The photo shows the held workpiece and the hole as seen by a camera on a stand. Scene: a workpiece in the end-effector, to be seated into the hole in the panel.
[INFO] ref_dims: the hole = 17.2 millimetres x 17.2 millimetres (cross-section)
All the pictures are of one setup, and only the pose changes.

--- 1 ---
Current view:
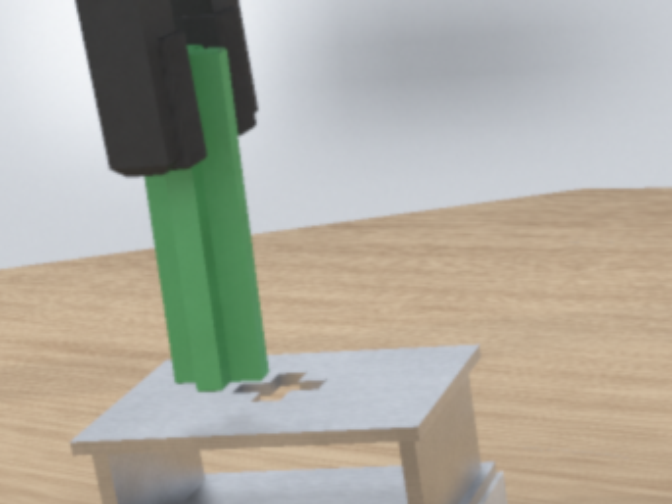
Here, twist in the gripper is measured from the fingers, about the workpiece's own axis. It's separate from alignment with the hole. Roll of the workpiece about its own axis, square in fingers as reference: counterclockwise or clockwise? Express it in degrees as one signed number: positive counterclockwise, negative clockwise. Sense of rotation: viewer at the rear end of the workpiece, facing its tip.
4

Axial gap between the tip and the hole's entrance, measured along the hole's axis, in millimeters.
8 mm

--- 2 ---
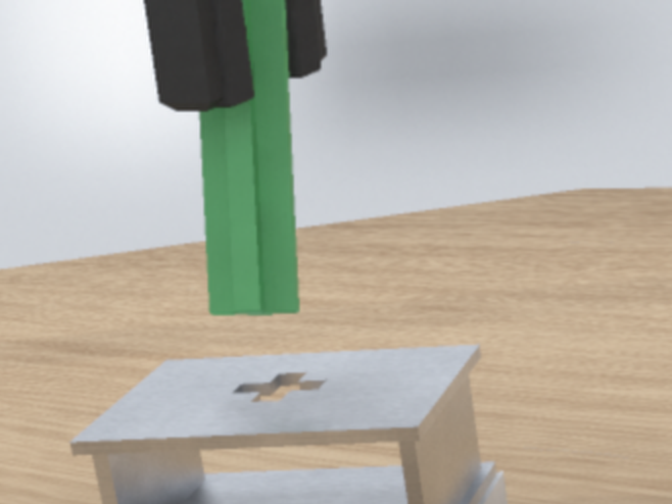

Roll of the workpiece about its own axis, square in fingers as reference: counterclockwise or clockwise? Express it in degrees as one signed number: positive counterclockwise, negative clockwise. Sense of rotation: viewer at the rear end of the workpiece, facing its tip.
20

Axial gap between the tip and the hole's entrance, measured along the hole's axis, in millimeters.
14 mm

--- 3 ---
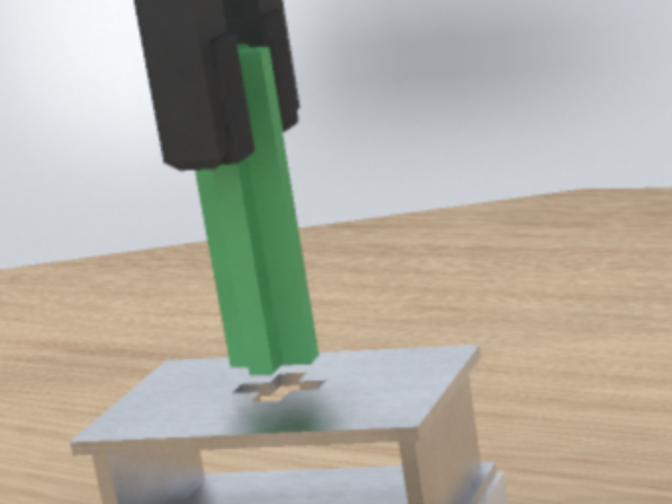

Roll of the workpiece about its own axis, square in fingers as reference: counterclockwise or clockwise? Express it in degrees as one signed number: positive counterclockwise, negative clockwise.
0

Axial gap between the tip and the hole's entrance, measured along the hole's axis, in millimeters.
5 mm

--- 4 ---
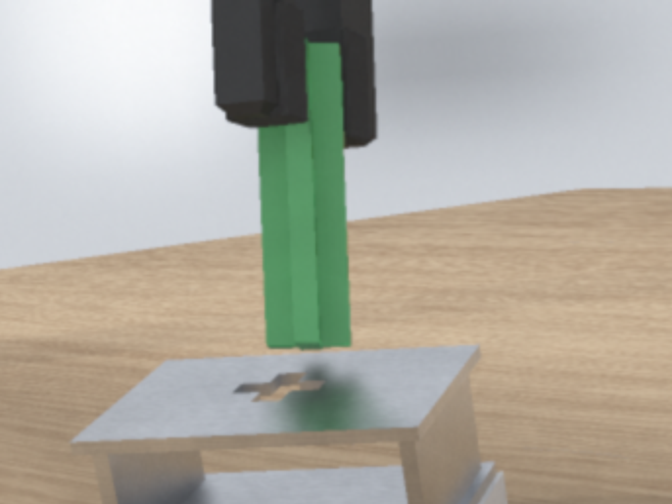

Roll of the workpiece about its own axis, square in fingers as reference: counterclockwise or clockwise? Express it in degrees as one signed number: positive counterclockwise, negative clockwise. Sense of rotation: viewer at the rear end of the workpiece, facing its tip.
25

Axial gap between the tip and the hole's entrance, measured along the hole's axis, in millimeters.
4 mm

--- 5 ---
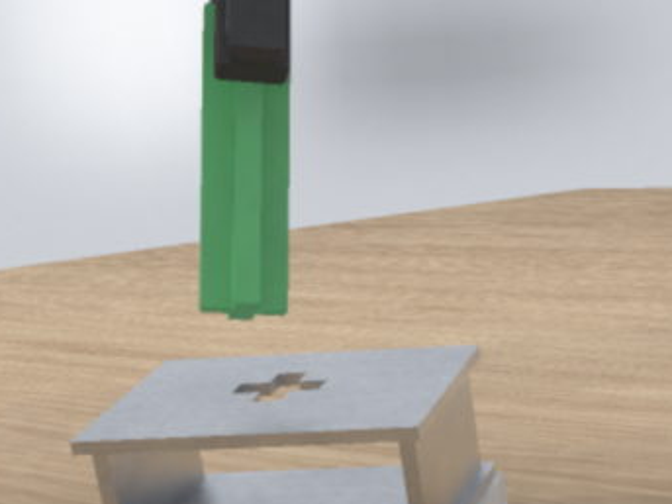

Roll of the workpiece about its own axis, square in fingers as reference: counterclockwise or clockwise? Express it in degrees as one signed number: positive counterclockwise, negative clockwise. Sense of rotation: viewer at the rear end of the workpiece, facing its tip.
0

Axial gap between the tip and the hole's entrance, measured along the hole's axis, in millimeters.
15 mm

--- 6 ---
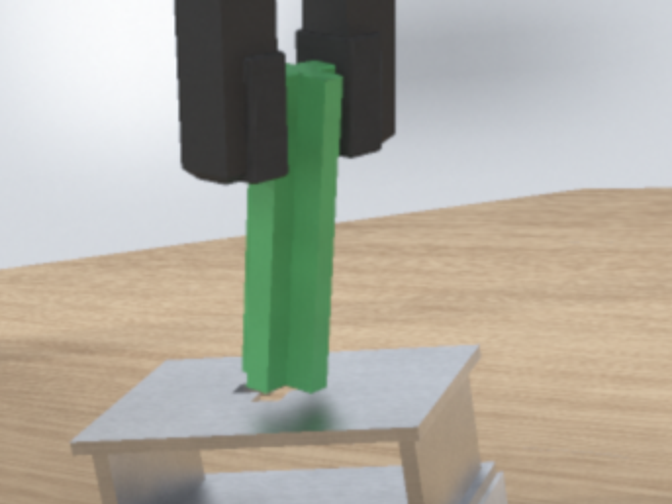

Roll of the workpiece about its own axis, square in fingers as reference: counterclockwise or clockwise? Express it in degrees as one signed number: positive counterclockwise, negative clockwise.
2

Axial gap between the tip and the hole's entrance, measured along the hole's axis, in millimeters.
3 mm

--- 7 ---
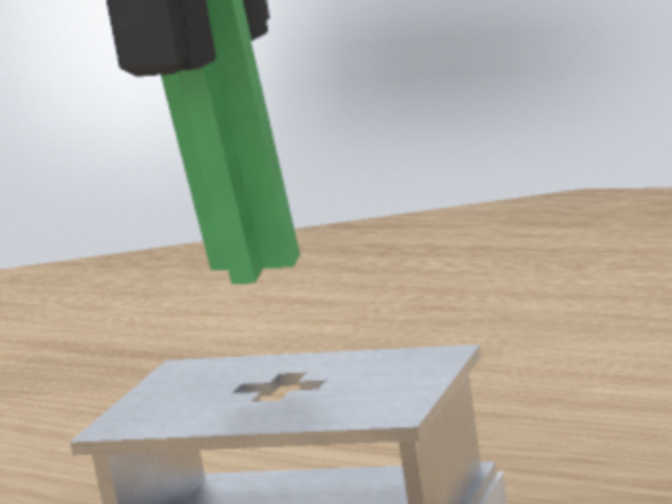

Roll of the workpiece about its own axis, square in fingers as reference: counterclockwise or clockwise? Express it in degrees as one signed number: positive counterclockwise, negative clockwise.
0

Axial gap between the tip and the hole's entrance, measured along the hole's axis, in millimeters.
24 mm

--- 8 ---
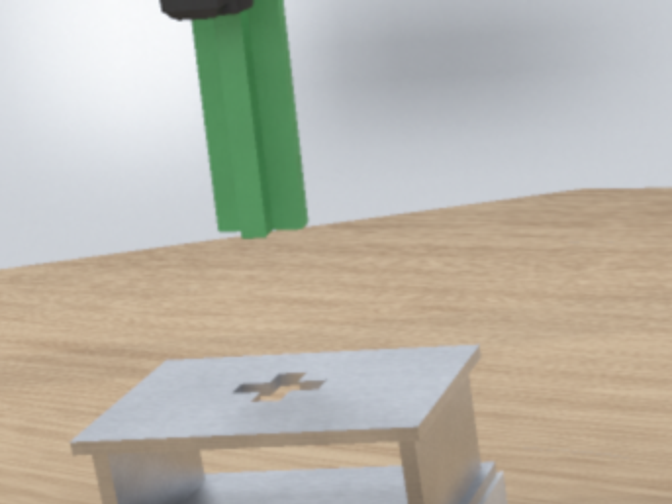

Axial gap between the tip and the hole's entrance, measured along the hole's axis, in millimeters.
29 mm
